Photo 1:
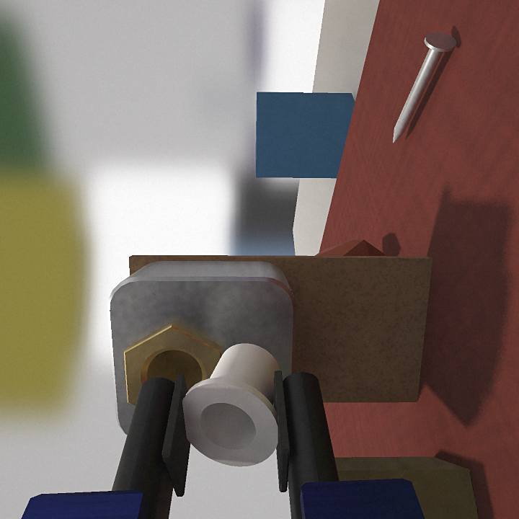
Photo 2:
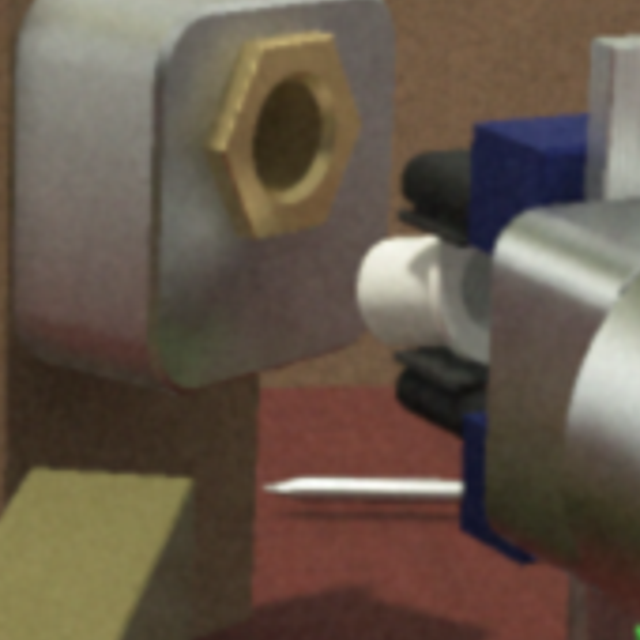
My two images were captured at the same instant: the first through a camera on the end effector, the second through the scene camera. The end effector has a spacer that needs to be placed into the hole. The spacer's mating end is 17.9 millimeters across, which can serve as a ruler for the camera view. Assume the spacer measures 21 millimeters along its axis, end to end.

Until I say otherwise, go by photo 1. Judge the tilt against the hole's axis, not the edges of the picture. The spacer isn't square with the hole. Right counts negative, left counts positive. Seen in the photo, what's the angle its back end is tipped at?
11°

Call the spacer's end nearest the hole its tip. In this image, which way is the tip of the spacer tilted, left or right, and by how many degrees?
Right, 11 degrees

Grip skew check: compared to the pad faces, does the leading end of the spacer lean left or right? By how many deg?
14° right

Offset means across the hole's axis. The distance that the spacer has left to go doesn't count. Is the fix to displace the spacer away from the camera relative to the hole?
Yes

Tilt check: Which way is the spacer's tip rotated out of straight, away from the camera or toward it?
The tip is rotated 12° toward the camera.
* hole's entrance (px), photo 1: x=173, y=378
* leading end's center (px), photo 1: x=249, y=370
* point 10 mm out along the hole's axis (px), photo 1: x=166, y=395
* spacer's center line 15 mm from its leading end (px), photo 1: x=234, y=407
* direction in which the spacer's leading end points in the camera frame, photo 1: [0.22, -0.33, 0.92]
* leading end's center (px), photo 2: x=397, y=293
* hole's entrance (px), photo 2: x=295, y=137
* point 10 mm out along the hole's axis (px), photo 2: x=345, y=147
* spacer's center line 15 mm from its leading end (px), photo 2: x=462, y=290
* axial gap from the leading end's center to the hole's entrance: 14.2 mm
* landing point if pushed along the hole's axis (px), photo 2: x=327, y=277
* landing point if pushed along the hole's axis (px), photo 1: x=249, y=348
